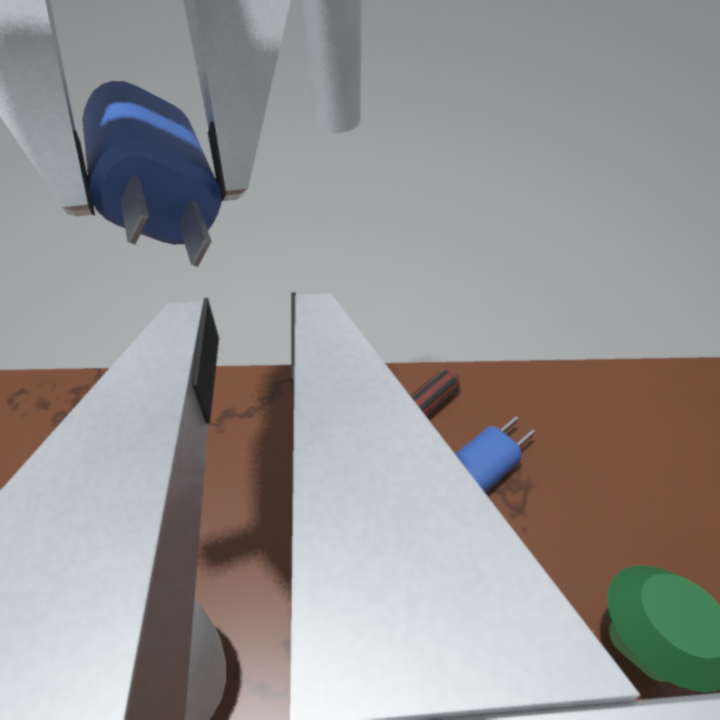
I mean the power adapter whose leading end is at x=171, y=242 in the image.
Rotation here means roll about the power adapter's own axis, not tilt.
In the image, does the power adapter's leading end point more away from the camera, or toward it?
Toward
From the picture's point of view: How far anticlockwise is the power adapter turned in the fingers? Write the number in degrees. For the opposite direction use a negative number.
-31
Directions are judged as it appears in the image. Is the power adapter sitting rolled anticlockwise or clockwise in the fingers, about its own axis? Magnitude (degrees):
31 degrees clockwise
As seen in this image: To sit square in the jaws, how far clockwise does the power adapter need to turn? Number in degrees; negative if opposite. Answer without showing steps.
-31
